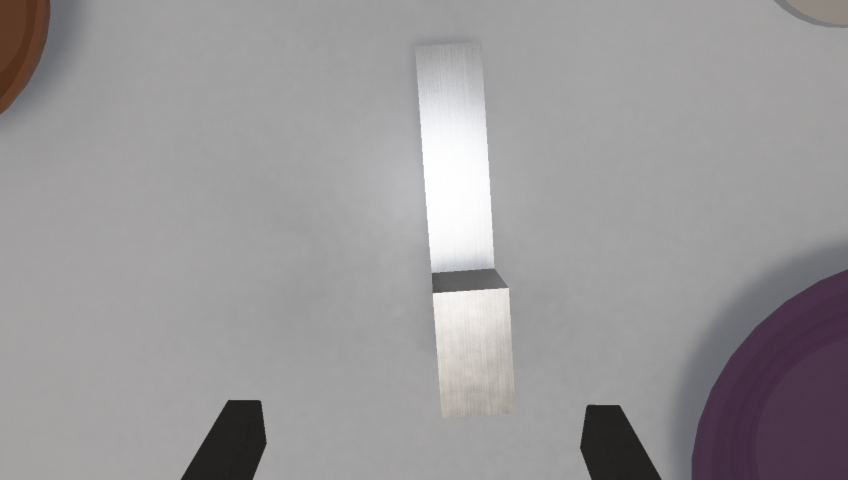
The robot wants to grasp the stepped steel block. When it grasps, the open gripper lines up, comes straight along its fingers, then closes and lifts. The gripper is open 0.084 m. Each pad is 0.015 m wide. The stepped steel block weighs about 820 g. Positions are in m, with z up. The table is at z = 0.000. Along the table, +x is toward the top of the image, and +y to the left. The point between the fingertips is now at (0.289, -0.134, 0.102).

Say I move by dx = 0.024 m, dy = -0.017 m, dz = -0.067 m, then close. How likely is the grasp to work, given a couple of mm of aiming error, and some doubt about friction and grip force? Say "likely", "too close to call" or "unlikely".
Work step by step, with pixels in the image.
Open fingertips: (359, 282) and (577, 285)
Their height above the table: 0.035 m
Way in: clear.
The fingers overlap it by 0.022 m from their tips.
Width at the pads: 0.027 m
Once gripped, the pads press on it head-on.
Weight: about 820 g
Center of mass: (463, 265)
The pads can hold that.
Answer: likely

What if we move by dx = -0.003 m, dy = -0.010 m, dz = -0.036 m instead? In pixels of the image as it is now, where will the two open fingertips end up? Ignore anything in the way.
(326, 380) and (578, 384)

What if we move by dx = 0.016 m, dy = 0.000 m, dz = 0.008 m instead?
(251, 378) and (595, 382)

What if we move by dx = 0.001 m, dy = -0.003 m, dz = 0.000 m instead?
(276, 418) and (595, 423)

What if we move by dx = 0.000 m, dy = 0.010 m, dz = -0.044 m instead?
(274, 363) and (515, 366)
